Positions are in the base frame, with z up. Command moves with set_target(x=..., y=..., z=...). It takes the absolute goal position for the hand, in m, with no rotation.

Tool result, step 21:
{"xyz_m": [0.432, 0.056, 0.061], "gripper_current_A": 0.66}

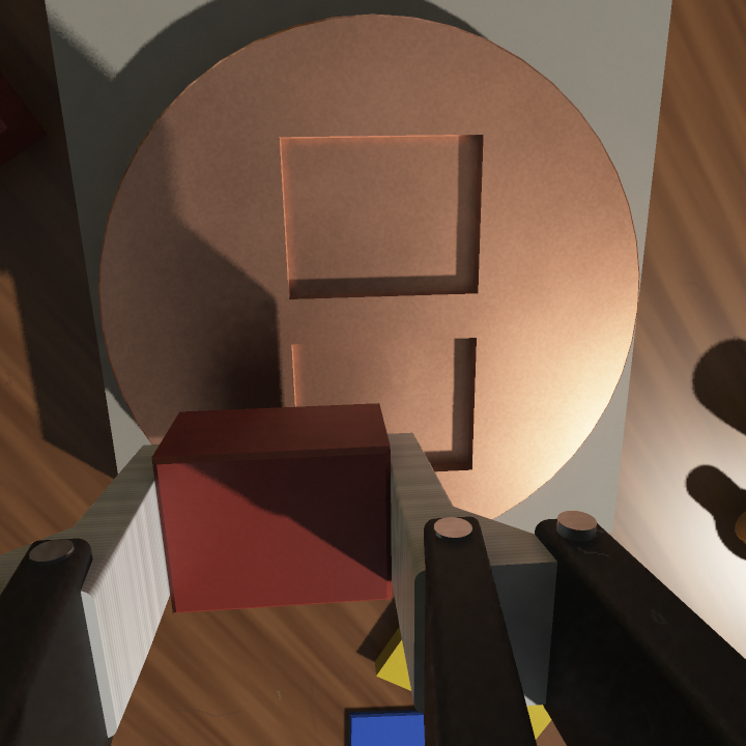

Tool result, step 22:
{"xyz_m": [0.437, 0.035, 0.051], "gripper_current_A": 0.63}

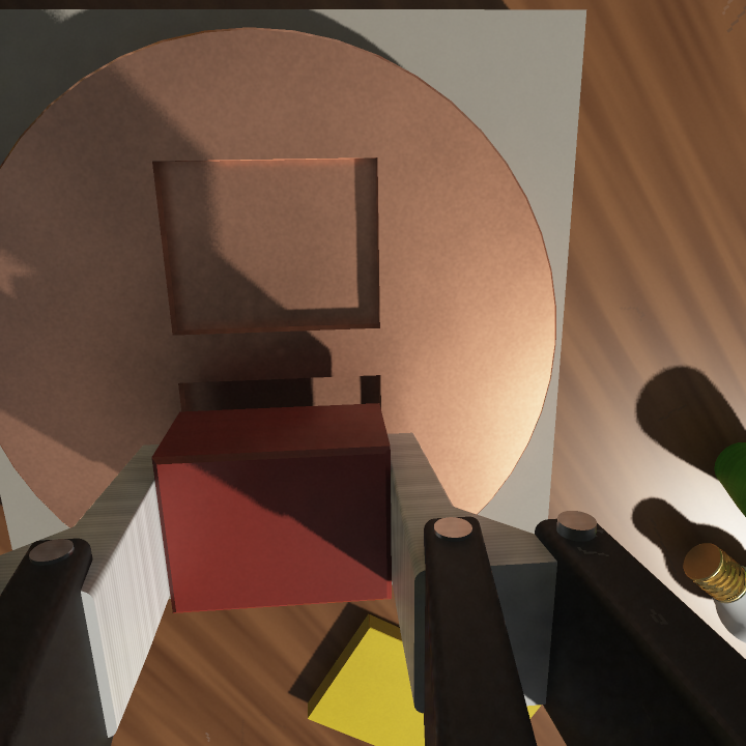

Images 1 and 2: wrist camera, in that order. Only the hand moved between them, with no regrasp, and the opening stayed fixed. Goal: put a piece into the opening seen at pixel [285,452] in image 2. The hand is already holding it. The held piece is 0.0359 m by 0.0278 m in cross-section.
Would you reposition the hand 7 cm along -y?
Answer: set_target(x=0.437, y=-0.035, z=0.051)
